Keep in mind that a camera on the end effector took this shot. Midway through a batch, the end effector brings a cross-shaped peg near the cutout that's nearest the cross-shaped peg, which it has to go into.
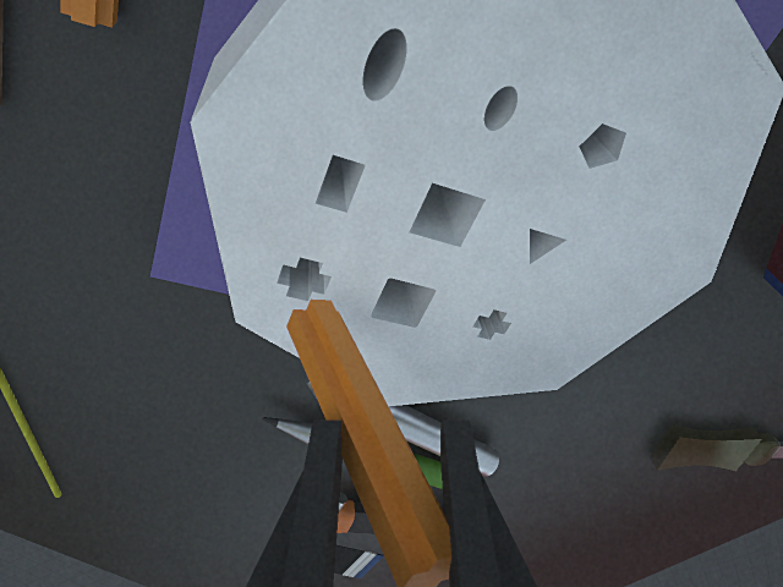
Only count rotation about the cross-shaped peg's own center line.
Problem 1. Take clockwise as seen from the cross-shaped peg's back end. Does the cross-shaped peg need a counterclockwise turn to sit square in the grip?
yes
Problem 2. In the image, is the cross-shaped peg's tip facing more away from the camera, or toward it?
away
